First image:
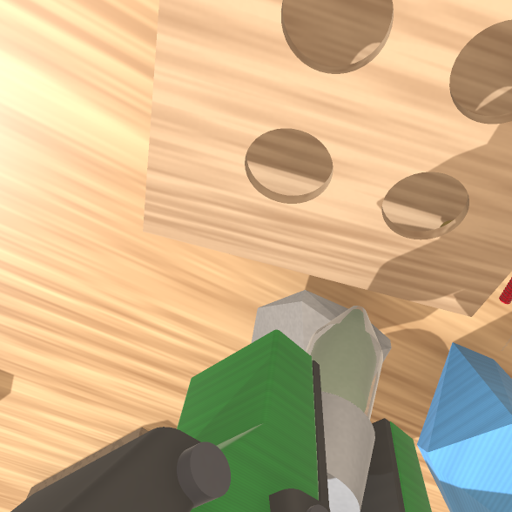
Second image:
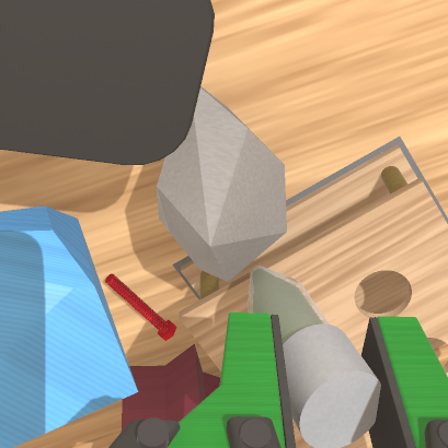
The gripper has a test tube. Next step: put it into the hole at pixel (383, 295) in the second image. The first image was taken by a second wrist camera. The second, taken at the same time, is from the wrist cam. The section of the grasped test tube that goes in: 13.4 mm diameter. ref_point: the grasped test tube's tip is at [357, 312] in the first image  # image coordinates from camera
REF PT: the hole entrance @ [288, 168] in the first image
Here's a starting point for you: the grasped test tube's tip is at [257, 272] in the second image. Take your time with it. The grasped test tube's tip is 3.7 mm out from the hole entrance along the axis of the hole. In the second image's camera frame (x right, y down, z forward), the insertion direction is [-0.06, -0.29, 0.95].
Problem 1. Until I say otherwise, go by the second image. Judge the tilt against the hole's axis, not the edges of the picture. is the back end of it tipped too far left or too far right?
right
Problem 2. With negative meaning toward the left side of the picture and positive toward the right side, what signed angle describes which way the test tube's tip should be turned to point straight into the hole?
+15°
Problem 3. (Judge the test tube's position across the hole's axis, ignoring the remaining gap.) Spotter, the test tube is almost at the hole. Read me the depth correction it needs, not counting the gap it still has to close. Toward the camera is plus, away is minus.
-18.2 mm
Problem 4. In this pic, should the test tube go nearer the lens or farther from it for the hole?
Farther
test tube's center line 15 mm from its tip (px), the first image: [341, 364]
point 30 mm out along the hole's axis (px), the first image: [264, 314]
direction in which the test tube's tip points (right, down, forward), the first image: [0.27, -0.60, 0.75]
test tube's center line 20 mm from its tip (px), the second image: [291, 328]
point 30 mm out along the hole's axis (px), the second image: [423, 391]
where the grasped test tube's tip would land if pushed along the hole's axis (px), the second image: [255, 262]
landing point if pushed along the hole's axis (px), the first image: [358, 298]
